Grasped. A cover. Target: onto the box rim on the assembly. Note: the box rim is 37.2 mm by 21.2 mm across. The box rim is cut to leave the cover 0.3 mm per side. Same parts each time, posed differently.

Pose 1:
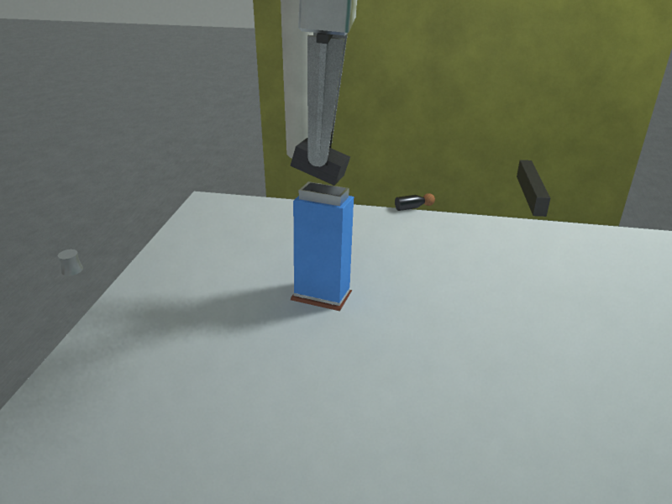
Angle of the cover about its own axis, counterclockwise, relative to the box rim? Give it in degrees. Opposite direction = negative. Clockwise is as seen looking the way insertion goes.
1

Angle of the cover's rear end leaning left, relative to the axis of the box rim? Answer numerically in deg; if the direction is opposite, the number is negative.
-15

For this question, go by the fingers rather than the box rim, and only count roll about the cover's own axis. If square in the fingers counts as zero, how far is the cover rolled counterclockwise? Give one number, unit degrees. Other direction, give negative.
-14

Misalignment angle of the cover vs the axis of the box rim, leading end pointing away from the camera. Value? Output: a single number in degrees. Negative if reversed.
6
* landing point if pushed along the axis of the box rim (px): (317, 185)

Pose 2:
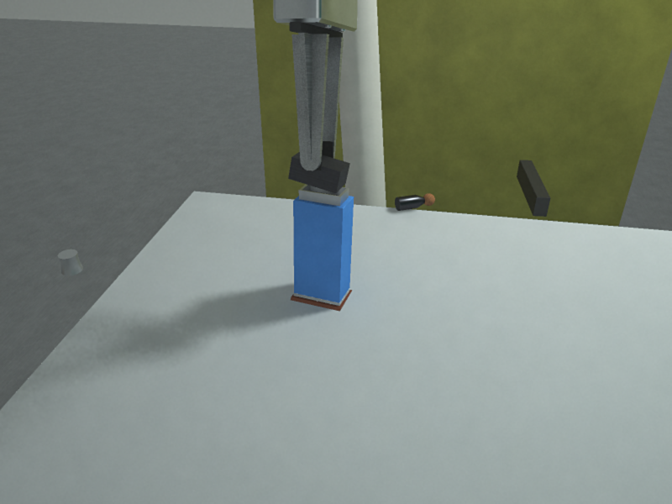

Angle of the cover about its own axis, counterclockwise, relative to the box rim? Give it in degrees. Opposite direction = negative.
2

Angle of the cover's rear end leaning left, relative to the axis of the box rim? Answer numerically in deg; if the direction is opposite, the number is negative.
-9

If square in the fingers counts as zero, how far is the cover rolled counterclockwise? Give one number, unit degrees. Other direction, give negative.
2

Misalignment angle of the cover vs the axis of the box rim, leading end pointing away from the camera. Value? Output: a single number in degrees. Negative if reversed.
1
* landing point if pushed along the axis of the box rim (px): (317, 195)

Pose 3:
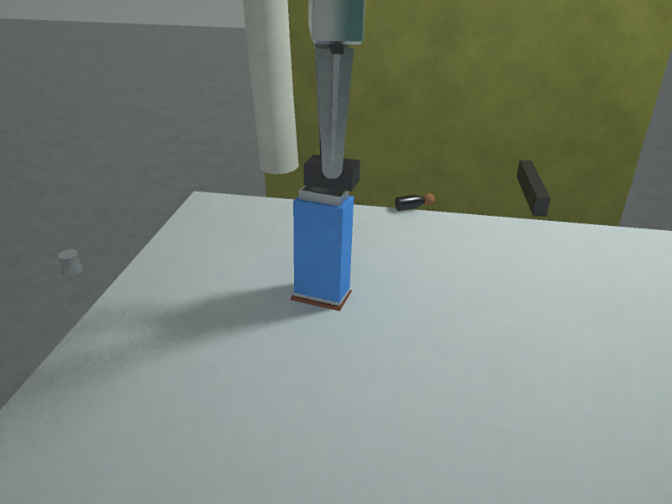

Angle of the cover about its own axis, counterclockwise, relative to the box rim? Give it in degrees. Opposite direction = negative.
4

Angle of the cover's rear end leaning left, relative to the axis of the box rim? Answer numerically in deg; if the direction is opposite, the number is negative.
0

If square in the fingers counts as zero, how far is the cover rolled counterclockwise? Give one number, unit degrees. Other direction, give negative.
-20

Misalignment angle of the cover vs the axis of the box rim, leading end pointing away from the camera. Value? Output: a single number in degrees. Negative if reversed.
0
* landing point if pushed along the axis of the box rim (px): (331, 190)

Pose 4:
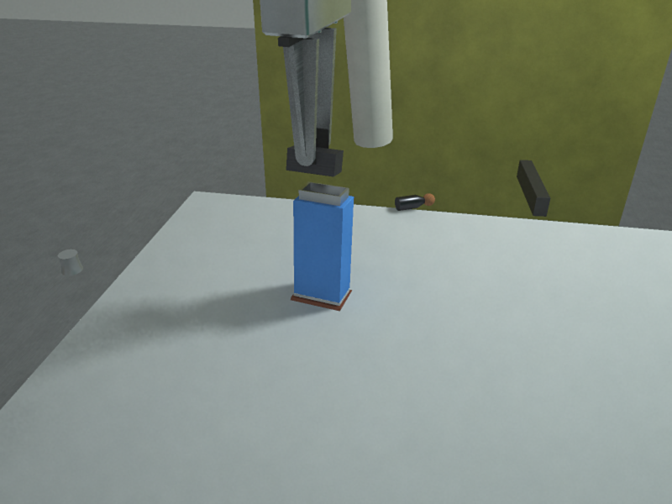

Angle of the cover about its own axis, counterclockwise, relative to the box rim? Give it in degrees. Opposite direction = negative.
5

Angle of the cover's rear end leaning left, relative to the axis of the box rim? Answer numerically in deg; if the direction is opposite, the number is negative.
-4

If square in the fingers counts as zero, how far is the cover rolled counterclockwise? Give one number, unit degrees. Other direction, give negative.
5

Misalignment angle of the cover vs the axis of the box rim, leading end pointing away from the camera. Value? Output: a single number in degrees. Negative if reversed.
-10
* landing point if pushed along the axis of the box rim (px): (314, 187)

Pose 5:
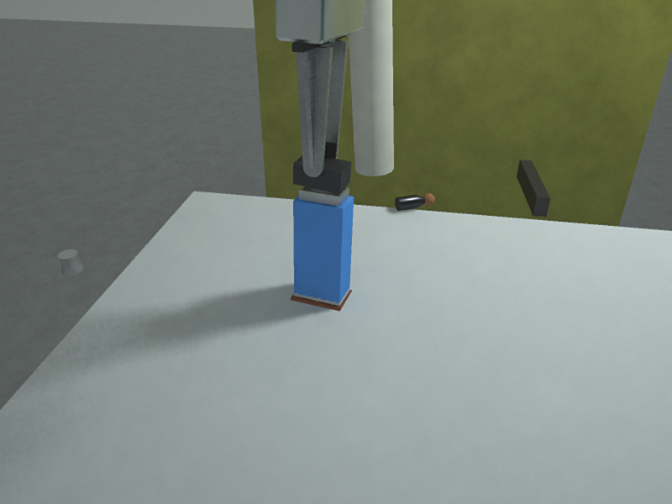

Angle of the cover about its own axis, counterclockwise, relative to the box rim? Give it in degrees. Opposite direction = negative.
0

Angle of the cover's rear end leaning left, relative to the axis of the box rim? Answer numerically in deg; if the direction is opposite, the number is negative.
-2

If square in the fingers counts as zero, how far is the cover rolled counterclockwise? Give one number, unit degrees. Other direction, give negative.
0

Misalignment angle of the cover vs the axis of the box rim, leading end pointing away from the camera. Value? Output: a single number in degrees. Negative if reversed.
4
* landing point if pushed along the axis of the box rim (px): (321, 191)

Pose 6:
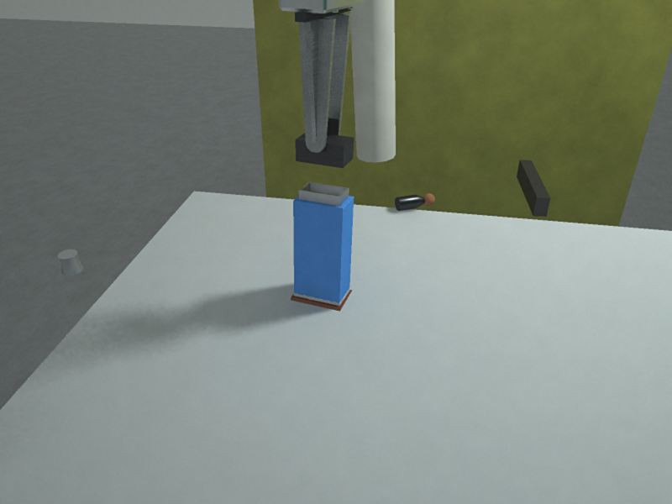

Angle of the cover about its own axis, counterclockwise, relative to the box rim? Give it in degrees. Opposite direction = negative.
0

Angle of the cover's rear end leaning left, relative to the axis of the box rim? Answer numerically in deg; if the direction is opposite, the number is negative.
0

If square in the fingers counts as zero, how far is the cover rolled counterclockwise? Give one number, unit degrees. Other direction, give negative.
0

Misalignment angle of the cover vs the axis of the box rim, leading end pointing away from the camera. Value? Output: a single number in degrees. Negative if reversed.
0
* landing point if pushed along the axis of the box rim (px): (324, 189)
